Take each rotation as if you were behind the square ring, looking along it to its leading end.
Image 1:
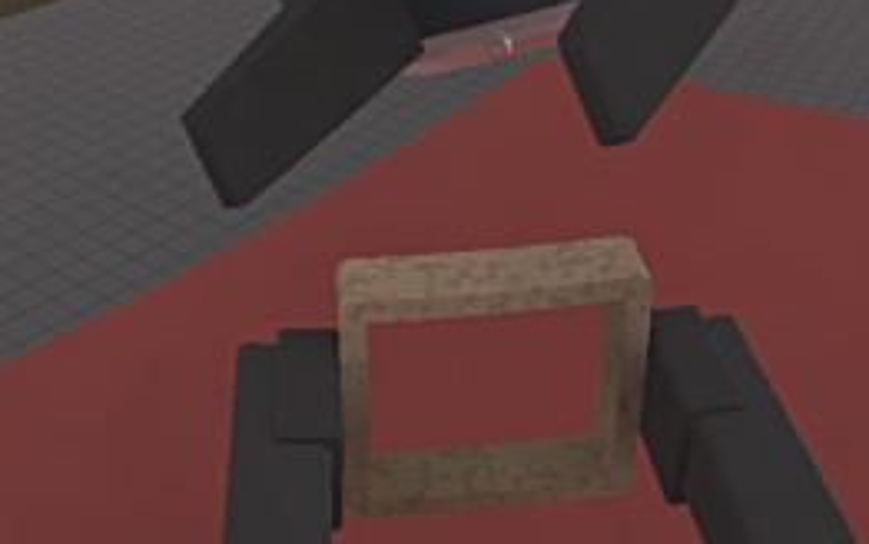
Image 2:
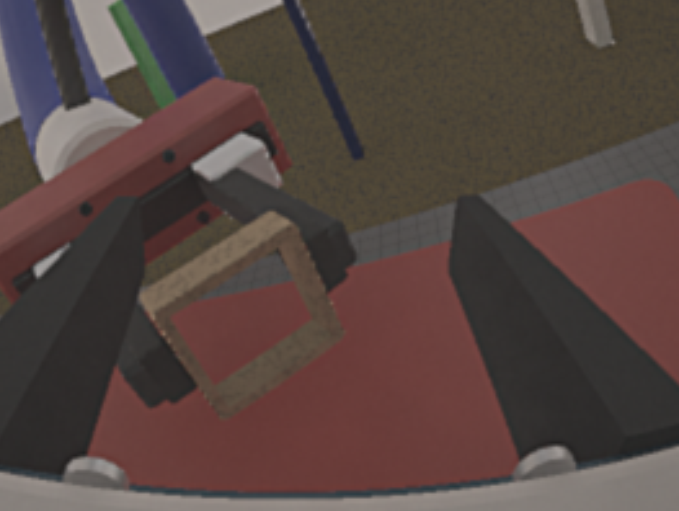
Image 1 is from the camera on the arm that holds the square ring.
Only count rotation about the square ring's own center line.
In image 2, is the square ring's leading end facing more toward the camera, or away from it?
toward

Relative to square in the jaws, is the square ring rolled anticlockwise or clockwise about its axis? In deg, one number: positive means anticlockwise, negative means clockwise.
2.3
